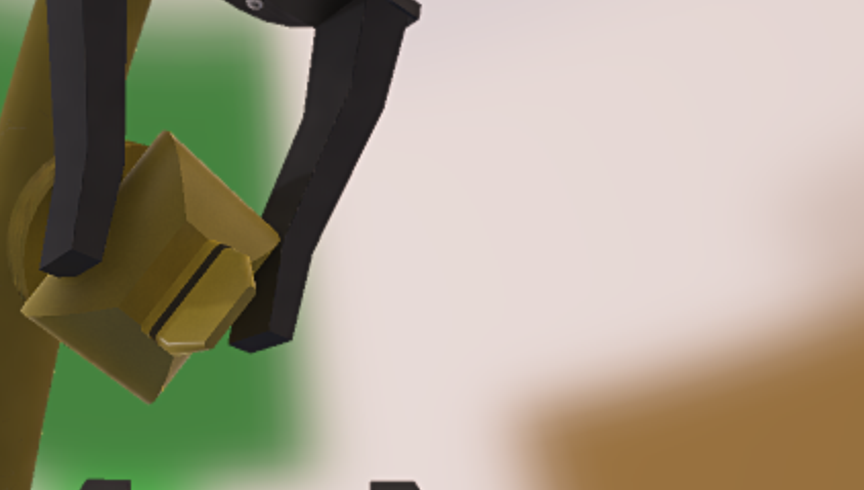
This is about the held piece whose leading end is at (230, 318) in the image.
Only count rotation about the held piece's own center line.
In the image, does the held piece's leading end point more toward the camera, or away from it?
toward
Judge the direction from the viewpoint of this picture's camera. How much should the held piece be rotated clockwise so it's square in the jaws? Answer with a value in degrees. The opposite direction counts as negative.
-15
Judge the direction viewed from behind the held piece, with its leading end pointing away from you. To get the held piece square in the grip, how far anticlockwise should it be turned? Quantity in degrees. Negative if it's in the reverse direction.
-15
